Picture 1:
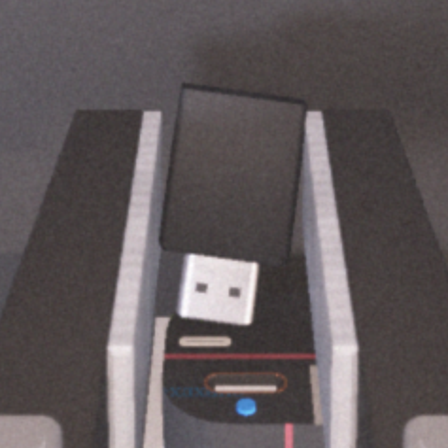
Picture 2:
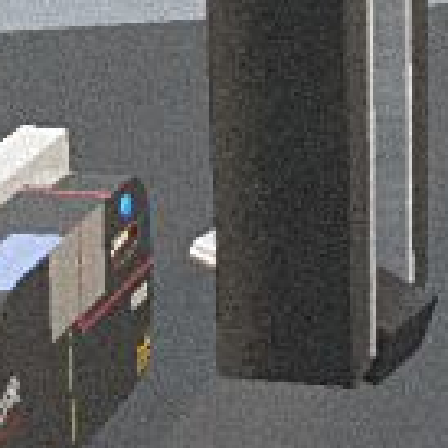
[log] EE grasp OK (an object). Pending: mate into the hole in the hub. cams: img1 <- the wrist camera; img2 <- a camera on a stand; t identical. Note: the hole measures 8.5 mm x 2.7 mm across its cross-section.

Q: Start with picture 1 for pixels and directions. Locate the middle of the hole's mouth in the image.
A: [245, 382]
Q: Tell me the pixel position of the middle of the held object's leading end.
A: [213, 318]
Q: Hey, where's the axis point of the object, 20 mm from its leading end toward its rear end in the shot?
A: [238, 131]
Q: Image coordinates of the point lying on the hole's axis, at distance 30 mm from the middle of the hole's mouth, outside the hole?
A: [246, 129]
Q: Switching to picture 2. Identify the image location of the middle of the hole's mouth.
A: [125, 244]
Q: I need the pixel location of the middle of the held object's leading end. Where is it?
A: [202, 242]
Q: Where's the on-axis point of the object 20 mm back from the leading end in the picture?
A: [371, 323]
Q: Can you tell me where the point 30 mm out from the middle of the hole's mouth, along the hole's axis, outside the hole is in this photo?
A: [404, 264]
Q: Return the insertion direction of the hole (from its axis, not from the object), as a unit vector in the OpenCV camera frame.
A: [-0.95, -0.03, 0.32]
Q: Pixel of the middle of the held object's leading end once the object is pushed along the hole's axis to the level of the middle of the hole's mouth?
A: [135, 238]
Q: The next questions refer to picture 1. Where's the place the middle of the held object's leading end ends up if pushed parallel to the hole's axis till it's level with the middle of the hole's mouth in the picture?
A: [214, 380]
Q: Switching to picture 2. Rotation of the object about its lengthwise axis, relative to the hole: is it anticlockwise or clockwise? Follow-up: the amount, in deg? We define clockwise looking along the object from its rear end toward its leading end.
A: 0 degrees
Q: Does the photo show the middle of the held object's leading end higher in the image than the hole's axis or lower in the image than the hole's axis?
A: higher
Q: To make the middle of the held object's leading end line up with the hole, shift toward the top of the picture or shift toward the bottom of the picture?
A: down
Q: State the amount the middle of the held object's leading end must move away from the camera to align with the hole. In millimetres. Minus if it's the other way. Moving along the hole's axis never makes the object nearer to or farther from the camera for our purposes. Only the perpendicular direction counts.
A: -3
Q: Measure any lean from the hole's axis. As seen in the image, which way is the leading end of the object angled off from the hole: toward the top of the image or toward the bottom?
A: top
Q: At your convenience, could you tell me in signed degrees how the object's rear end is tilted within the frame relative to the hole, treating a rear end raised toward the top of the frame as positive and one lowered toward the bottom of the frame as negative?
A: -20°
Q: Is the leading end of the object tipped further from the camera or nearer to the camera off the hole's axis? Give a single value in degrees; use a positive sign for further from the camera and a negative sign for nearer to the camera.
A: +2
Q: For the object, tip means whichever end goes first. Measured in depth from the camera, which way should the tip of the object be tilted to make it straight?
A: Toward the camera
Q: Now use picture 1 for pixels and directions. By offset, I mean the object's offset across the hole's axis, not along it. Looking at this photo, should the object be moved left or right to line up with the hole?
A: It should be moved right.
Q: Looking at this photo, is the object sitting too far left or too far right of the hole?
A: It's sitting too far left.
